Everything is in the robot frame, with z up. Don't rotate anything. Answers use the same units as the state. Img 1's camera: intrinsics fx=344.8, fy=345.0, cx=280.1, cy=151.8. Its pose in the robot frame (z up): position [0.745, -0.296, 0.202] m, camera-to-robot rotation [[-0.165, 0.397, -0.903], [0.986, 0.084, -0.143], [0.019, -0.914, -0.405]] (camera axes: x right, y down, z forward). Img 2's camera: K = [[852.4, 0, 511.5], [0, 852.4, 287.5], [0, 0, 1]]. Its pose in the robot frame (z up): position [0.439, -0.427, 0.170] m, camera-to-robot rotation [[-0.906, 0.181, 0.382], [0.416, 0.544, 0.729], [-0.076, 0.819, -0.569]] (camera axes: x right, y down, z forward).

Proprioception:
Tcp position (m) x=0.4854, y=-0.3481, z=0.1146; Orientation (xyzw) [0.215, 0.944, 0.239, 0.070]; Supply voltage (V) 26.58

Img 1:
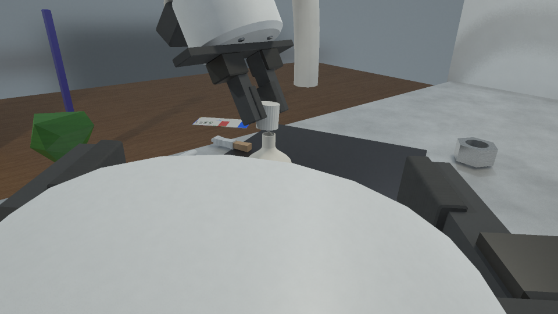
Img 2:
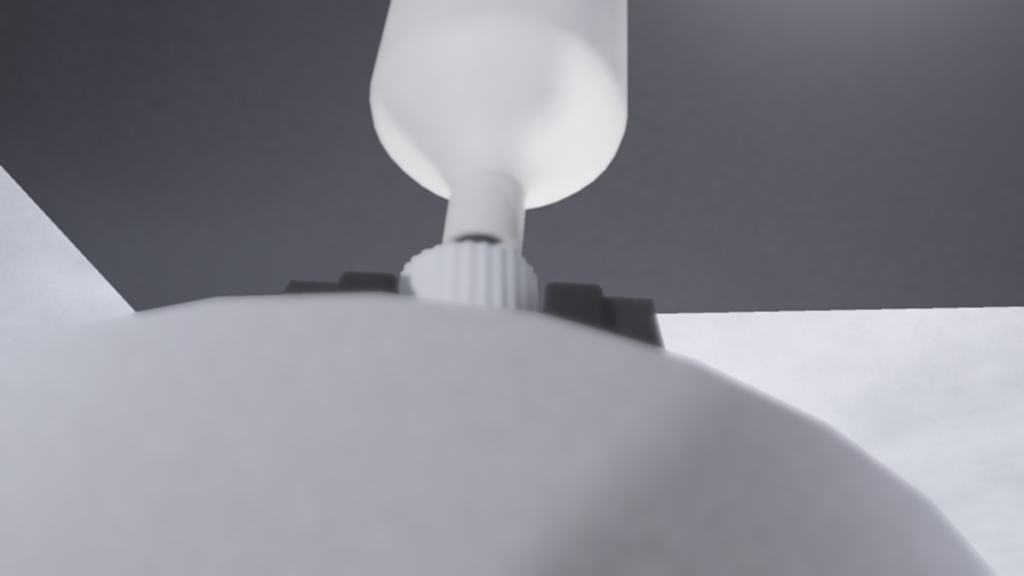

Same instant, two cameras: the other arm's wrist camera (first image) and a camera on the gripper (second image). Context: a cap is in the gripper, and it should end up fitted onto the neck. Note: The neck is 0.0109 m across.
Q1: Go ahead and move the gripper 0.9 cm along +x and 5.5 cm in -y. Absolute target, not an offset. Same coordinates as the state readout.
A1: x=0.4944, y=-0.4031, z=0.1146

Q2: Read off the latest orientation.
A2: [0.215, 0.944, 0.239, 0.070]
